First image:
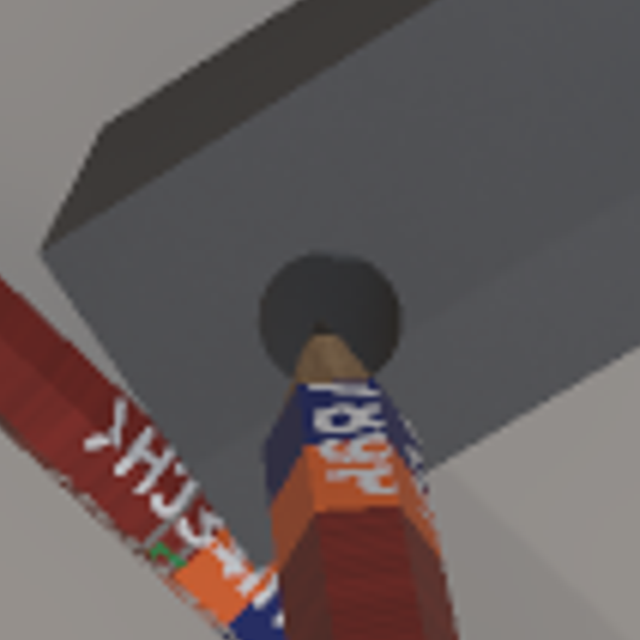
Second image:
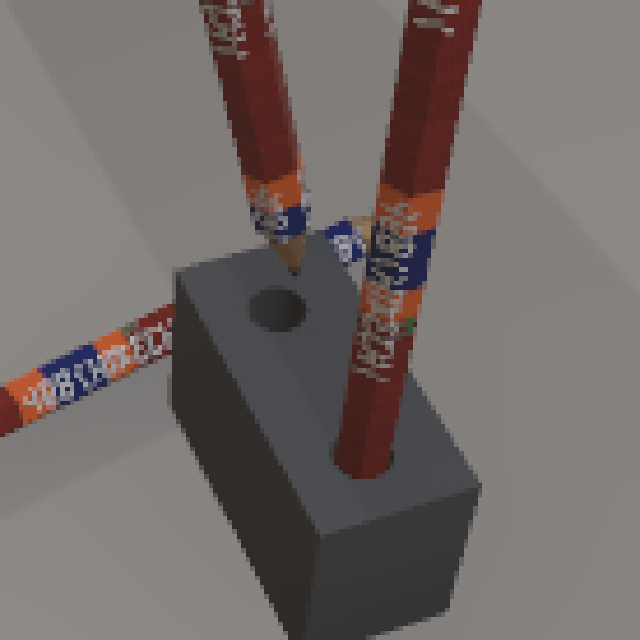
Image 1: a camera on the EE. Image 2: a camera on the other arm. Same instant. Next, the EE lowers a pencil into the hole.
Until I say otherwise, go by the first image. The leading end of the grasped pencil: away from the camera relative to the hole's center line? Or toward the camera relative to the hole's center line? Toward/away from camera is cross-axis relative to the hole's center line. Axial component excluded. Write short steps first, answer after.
The first image: leading end at (320, 326), hole at (330, 321)
The second image: leading end at (295, 275), hole at (277, 309)
Let g be the gap along the axis, d the offset away from the first image's camera, and s the offset to the right in the first image
s ≈ -0.6 mm
In the first image it looks 0.4 mm out along the axis: 0.3 g + 0.95 d = 0.4
In the second image it looks 5.7 mm out along the axis: 0.67 g + 0.17 d - 0.72 s = 5.7
Solving: g = 8.4 mm, d = -2.2 mm
Final answer: Toward

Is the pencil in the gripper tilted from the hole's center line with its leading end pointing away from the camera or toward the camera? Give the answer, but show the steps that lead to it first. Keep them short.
If it were straight, the pencil would be seen about 18° from end-on
It's seen about 29° from end-on
Its back end leans 29 - 18 = 11° away from the camera, so its leading end points toward the camera
Final answer: Toward

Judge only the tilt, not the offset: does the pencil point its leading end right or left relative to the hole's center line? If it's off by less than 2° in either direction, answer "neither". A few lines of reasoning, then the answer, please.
Leading end at (320, 326)
20 mm back along its center line: (347, 492)
If it were straight, that would be at (302, 431)
The difference has a component of 54.1 px right
At about 17.37 px/mm, that's 54.1 / 17.37 = 3.1 mm
Its back end leans asin(3.1 / 20) = 9° that way, so its leading end points left
Final answer: Left
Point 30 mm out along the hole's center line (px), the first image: (305, 478)
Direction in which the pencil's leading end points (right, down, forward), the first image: [-0.03, -0.49, 0.87]
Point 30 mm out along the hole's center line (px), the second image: (292, 175)
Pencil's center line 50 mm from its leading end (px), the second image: (246, 54)
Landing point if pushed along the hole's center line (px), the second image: (291, 310)
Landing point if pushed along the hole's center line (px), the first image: (326, 288)
